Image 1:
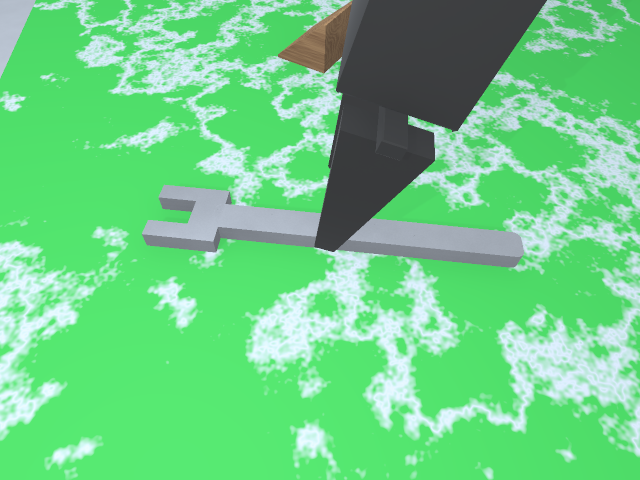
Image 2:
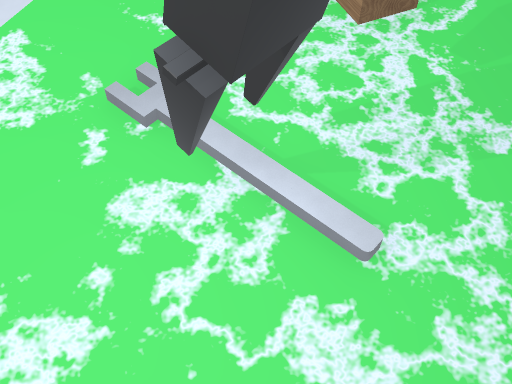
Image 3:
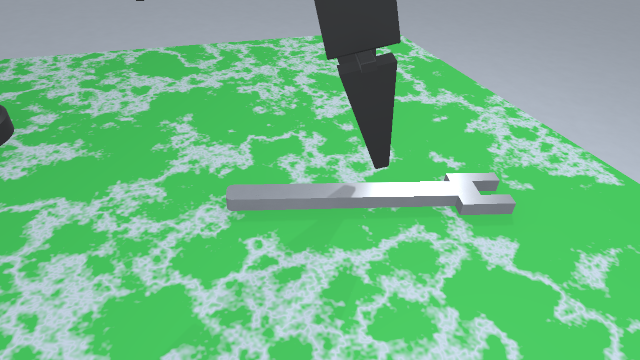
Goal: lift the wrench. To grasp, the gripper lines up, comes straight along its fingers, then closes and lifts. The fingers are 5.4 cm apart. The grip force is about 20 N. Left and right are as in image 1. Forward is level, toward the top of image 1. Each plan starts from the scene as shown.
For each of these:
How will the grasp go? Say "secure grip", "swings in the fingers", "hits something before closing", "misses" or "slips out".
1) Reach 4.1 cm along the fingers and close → secure grip
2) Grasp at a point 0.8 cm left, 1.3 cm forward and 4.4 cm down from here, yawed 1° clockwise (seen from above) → hits something before closing
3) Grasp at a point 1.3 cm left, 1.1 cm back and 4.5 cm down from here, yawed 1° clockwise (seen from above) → hits something before closing
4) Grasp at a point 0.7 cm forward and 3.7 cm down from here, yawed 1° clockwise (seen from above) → secure grip
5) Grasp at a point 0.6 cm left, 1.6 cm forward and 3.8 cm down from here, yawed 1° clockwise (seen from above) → secure grip
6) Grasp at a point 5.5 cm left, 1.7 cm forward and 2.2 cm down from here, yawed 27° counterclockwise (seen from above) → misses
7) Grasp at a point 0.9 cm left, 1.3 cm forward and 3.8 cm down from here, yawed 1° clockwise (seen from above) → secure grip
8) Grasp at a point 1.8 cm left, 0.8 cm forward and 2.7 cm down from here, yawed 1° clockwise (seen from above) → misses
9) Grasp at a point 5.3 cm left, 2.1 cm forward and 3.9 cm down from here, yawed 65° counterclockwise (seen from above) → hits something before closing
